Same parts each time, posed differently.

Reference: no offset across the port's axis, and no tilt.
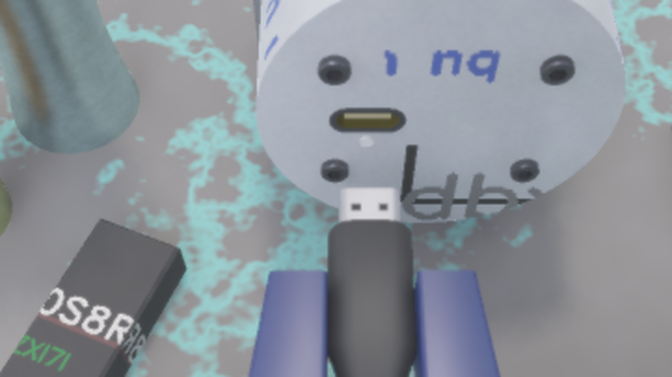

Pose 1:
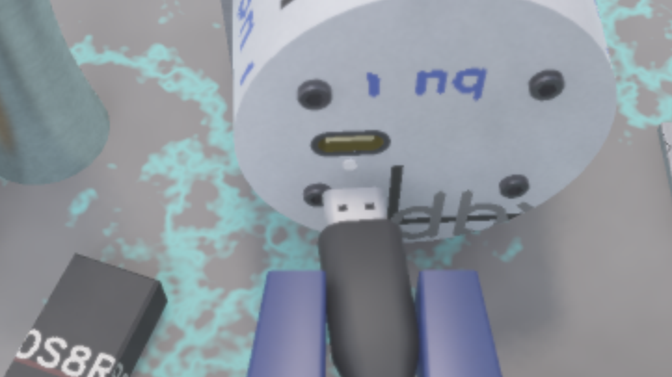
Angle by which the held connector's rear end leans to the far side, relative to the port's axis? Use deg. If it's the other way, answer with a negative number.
0

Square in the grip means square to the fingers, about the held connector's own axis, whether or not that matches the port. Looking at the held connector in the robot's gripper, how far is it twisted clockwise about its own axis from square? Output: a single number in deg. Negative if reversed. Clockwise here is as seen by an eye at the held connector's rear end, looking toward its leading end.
3

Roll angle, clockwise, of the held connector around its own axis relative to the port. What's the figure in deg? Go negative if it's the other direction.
3

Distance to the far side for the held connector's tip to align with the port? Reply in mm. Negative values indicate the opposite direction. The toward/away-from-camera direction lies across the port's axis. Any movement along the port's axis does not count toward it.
-2.4
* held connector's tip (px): (352, 192)
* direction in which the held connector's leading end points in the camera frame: [-0.11, -0.90, 0.41]
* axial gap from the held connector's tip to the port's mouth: 6.3 mm
